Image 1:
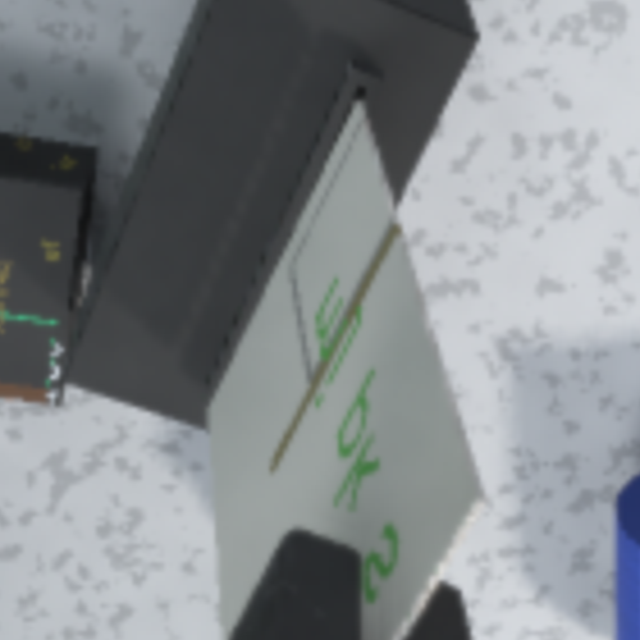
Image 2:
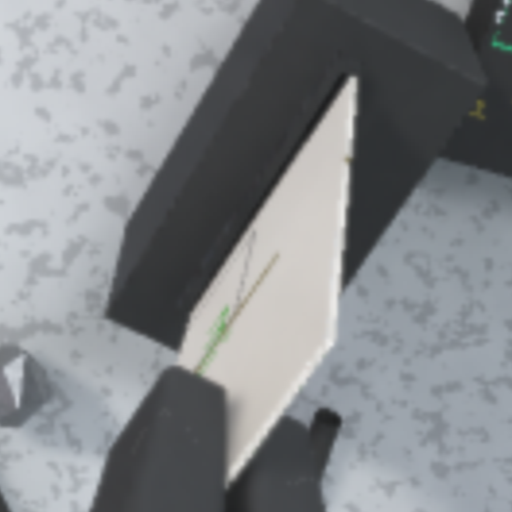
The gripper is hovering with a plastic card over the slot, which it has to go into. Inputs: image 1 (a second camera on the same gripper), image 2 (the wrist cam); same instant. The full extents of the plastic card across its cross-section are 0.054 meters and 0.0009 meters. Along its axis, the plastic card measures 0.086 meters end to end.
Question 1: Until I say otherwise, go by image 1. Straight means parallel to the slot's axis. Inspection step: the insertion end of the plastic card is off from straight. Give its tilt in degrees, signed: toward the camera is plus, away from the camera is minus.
2°
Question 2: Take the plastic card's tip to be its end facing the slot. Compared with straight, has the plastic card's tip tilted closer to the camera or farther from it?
Closer to the camera.
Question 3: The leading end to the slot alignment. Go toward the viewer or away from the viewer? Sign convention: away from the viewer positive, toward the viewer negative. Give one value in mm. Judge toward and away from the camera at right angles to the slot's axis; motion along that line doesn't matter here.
-1.0
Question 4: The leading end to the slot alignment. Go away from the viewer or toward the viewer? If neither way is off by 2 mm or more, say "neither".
neither
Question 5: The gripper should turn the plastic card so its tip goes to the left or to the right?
So the tip goes to the right.
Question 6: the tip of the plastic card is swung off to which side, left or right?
left
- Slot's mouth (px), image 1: [288, 250]
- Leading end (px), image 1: [281, 264]
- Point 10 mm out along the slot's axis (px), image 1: [287, 283]
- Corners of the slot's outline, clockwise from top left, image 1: [355, 91], [364, 94], [227, 395], [219, 392]
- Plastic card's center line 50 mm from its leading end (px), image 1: [314, 479]
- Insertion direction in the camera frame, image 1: [-0.04, -0.46, 0.89]
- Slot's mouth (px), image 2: [264, 199]
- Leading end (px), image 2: [270, 200]
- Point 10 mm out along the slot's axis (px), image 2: [263, 226]
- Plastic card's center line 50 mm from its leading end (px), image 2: [237, 349]
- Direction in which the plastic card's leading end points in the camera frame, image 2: [0.12, -0.36, 0.92]
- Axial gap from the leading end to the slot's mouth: 2.2 mm
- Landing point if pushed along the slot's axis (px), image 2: [270, 195]
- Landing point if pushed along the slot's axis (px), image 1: [281, 257]
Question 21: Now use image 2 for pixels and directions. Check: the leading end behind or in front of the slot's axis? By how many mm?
In front, 0.9 mm
